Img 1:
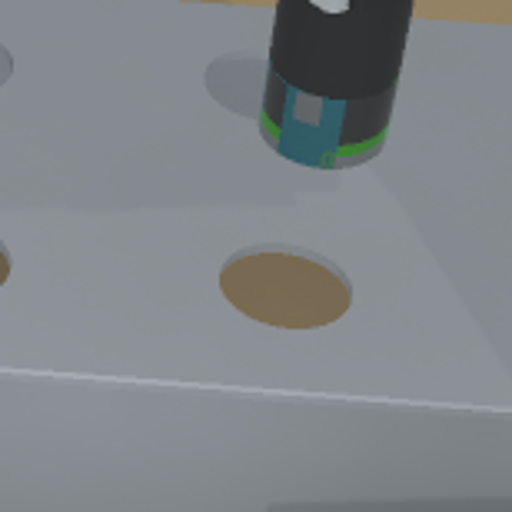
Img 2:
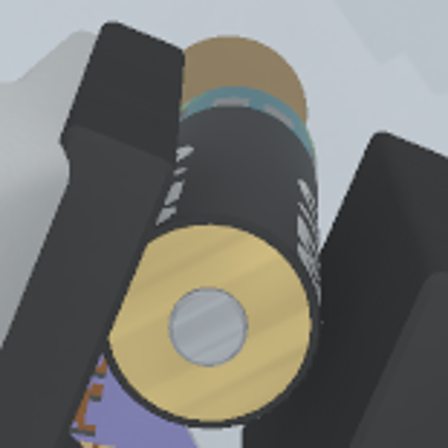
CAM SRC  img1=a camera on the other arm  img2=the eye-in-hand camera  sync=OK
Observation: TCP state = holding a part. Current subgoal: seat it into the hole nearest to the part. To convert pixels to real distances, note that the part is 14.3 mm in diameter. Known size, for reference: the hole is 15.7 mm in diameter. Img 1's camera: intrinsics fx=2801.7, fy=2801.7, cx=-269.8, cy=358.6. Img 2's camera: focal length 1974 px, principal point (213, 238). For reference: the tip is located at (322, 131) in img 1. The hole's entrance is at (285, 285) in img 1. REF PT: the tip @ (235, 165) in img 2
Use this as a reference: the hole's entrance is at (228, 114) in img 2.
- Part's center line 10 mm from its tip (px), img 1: (334, 60)
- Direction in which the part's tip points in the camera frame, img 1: [0.00, 0.73, 0.69]
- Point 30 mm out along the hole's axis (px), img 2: (230, 183)
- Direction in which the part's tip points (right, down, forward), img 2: [0.04, -0.24, 0.97]
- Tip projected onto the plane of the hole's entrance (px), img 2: (233, 116)
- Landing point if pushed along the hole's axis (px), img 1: (288, 283)
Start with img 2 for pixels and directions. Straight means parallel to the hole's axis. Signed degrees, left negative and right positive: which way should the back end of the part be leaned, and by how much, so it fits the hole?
+3°
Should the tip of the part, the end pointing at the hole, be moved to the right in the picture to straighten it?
No
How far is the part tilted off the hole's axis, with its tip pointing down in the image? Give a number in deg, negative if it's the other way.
1
